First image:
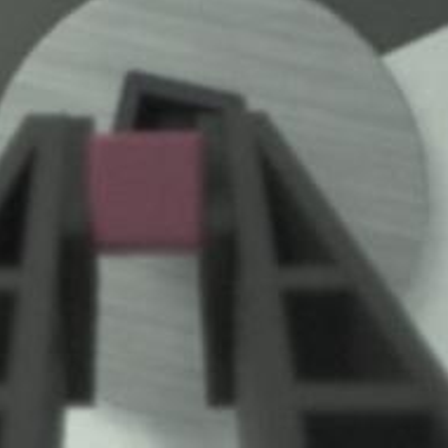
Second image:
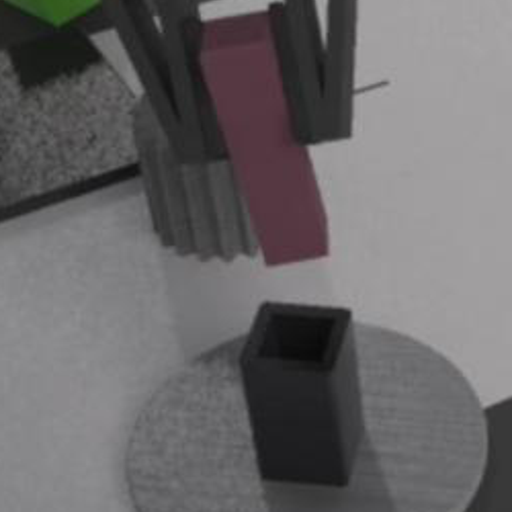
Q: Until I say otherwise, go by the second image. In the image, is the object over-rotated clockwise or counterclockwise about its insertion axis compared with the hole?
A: counterclockwise
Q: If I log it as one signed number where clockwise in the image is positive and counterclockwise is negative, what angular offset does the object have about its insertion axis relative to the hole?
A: -15°
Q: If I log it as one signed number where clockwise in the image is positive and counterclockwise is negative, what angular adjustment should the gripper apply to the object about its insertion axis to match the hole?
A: 15°
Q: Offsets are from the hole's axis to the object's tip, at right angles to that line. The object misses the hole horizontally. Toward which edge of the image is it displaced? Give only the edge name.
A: right
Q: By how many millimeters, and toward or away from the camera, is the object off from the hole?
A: 6.5 mm away from the camera.
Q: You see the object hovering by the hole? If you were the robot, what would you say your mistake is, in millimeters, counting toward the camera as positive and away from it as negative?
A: -6.5 mm
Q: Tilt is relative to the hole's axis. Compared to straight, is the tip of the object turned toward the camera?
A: Yes
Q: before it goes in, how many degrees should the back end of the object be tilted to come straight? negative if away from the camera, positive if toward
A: +2°
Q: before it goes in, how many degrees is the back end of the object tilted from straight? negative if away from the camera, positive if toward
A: -2°
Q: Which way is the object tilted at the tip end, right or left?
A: Right
